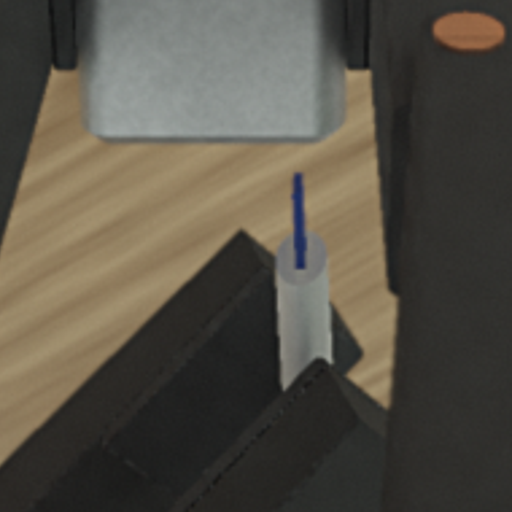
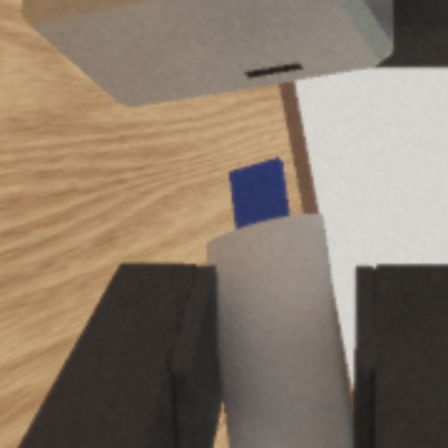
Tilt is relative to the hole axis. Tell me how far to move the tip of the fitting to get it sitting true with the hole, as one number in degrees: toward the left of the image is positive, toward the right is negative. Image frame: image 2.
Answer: -8°

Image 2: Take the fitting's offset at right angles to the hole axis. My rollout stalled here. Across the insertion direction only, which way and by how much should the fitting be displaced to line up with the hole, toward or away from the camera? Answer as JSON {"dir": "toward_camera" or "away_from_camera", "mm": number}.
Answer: {"dir": "toward_camera", "mm": 1.0}

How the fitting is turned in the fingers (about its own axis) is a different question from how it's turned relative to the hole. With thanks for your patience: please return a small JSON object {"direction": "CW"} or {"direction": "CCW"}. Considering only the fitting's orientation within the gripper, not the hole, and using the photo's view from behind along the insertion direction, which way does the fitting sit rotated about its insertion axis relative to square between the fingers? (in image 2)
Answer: {"direction": "CCW"}

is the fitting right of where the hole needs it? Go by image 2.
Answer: no
